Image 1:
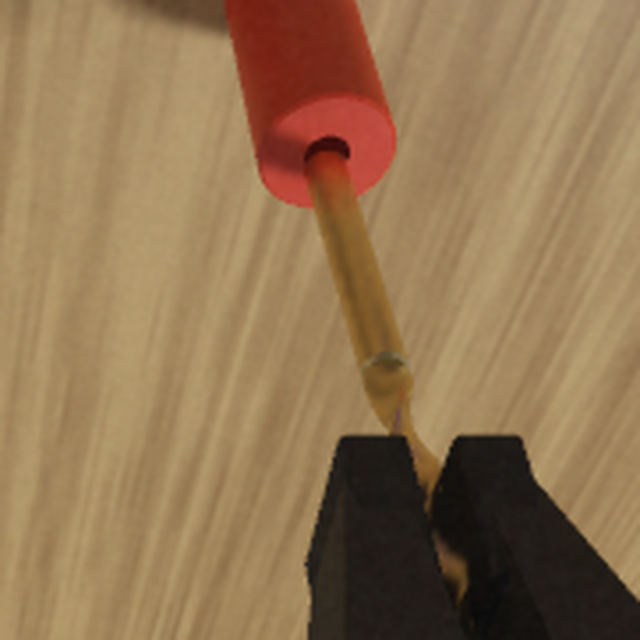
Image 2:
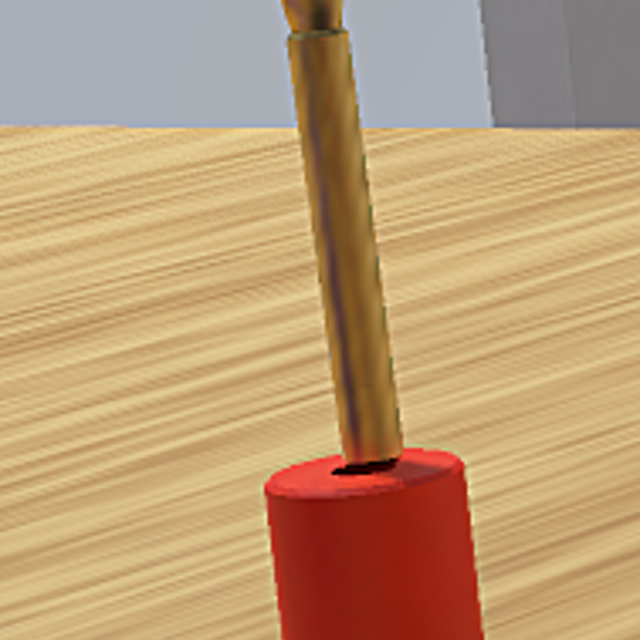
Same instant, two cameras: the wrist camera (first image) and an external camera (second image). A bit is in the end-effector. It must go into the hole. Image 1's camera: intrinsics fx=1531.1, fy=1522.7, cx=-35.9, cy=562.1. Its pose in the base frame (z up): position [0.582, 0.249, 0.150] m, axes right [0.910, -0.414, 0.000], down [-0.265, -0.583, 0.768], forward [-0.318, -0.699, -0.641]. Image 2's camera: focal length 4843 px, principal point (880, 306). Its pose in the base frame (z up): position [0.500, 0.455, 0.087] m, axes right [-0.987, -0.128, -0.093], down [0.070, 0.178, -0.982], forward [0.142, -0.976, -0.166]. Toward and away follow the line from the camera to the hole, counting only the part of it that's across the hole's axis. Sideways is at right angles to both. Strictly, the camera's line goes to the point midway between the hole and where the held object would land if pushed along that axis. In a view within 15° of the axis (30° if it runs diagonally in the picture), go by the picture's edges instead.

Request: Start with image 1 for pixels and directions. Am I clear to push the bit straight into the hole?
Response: Not yet. Shift the bit 0.001 m closer to the camera. Then guide it straight in.
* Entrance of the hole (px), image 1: (327, 155)
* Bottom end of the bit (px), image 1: (324, 165)
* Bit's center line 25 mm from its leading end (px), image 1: (377, 345)
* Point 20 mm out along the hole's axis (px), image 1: (362, 294)
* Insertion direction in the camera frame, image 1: [0.00, -0.77, 0.64]
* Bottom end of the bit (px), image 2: (374, 462)
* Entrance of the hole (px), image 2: (363, 468)
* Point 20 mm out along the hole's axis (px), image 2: (328, 162)
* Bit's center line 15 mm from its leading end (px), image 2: (343, 234)
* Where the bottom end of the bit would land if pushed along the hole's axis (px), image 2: (375, 465)
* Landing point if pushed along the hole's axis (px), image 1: (323, 164)
